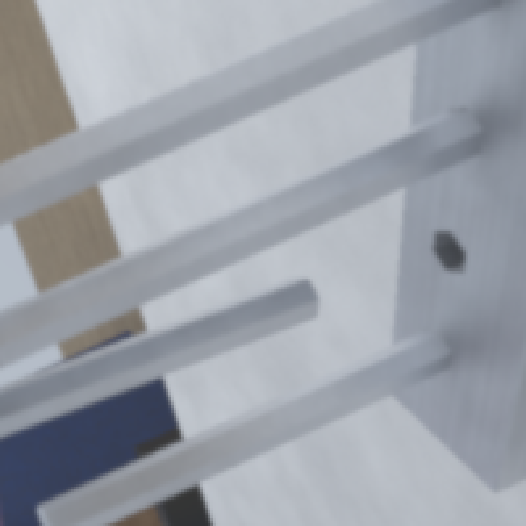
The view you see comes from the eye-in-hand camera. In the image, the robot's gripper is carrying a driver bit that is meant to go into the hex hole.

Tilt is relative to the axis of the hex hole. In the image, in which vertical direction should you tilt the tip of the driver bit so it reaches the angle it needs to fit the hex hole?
Up
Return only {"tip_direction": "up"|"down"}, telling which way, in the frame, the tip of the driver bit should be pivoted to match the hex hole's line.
{"tip_direction": "up"}
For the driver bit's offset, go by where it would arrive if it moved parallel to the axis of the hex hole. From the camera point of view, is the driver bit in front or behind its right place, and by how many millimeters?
Behind, 3.8 mm
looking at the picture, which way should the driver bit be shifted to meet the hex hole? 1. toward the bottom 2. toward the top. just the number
1
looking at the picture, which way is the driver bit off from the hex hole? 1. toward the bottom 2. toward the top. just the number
2
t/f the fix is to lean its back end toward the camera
false
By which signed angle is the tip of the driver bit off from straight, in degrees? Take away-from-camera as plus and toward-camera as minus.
+4°
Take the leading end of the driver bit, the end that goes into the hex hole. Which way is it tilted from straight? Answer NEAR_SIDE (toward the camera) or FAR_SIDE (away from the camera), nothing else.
FAR_SIDE
